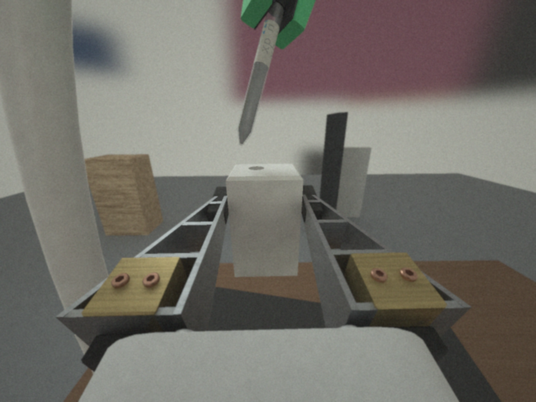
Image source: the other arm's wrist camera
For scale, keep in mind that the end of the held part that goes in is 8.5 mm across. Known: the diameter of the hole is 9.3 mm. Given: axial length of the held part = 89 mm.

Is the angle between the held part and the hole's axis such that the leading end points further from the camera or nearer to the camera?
nearer
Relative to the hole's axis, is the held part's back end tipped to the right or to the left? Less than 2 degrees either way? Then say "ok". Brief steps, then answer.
Leading end at (240, 144)
50 mm back along its center line: (264, 55)
If it were straight, that would be at (234, 33)
The difference has a component of 29.6 px to the right
At about 1.99 px/mm, that's 29.6 / 1.99 = 14.9 mm
Its back end leans asin(14.9 / 50) = 17° that way, so its leading end points to the left
Answer: right
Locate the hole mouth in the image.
(256, 168)
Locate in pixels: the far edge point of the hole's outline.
(255, 166)
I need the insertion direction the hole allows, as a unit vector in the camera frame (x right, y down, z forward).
[0.01, 0.92, 0.39]
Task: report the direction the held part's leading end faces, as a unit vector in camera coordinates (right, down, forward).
[-0.26, 0.96, 0.04]
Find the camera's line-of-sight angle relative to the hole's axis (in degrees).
77 degrees
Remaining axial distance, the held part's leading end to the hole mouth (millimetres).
12.9 mm
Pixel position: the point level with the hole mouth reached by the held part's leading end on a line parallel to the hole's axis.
(242, 167)
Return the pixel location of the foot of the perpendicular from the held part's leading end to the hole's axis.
(255, 145)
